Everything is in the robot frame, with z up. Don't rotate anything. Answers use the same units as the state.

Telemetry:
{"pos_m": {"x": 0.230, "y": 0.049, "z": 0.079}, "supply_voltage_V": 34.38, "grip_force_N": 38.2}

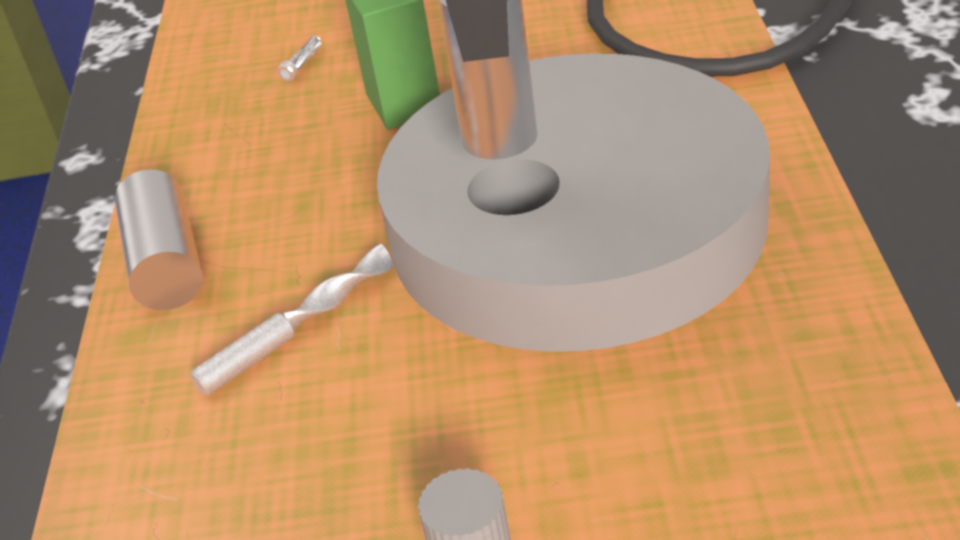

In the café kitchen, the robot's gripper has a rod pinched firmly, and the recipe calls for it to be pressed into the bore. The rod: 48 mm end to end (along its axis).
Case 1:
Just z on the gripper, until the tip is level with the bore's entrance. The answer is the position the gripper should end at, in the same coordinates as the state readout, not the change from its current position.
{"x": 0.230, "y": 0.049, "z": 0.060}
